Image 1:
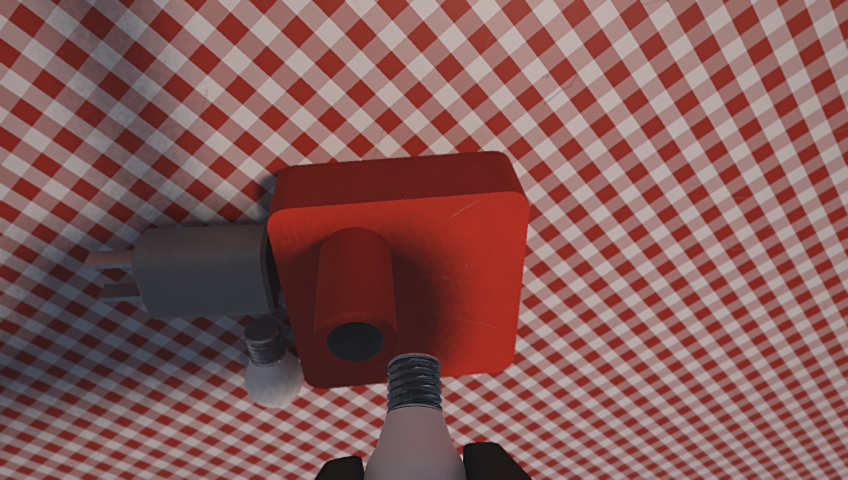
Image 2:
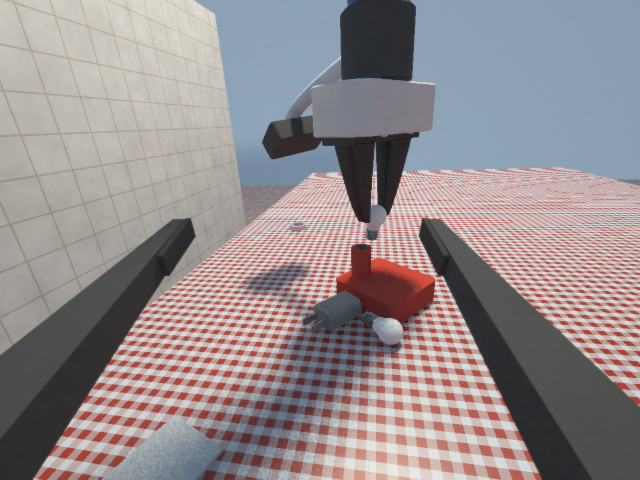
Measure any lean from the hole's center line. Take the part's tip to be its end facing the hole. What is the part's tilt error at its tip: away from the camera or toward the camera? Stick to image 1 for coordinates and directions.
The tip is off by 16° toward the camera.
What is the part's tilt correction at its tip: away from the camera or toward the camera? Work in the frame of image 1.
The tip needs 16° away from the camera.
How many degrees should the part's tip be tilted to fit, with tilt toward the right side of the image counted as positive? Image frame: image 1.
-4°
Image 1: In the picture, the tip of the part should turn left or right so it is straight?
left
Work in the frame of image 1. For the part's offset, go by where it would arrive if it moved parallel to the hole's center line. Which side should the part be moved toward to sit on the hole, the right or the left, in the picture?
left
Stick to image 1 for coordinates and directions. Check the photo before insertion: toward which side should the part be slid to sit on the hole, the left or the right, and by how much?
The left, 12.9 mm
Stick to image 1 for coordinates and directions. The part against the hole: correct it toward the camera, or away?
toward the camera
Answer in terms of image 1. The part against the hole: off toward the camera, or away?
away
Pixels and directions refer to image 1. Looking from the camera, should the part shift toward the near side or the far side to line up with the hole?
Near side
